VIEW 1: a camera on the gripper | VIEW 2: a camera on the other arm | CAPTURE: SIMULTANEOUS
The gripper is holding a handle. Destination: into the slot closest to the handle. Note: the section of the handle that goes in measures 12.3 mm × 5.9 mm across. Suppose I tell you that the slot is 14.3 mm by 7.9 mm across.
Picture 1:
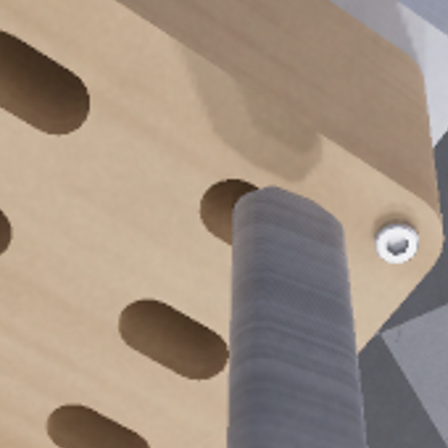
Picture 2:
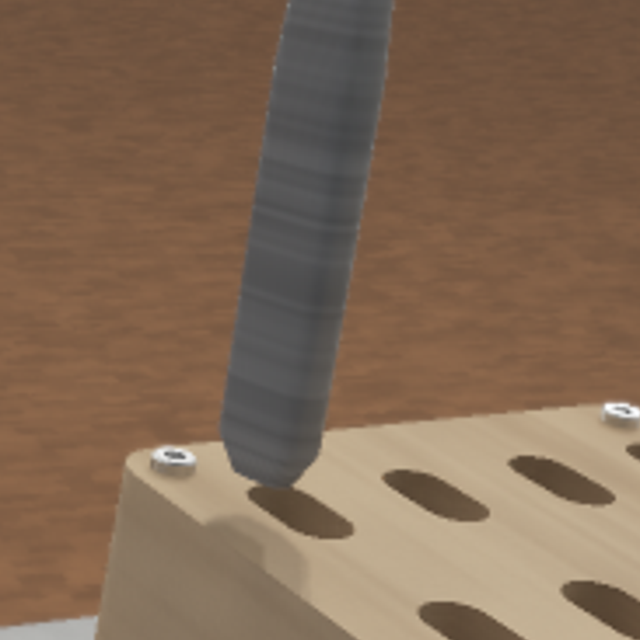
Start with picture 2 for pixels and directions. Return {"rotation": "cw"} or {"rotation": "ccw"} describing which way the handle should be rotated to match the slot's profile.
{"rotation": "cw"}
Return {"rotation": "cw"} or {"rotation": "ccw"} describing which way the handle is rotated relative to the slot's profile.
{"rotation": "ccw"}
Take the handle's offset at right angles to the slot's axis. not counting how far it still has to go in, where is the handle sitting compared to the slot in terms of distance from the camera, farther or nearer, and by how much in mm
nearer, 3.7 mm
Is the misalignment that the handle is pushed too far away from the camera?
No
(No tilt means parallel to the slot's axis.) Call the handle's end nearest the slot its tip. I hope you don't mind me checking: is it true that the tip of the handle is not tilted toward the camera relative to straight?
No
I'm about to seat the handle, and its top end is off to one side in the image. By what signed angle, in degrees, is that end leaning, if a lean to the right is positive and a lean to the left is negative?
-3°
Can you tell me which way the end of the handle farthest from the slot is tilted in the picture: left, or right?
Left
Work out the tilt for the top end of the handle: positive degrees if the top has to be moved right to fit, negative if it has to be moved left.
+3°
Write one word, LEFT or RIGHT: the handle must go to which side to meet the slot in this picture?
RIGHT
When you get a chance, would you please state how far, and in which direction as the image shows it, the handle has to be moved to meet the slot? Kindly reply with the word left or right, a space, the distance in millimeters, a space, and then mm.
right 4.6 mm
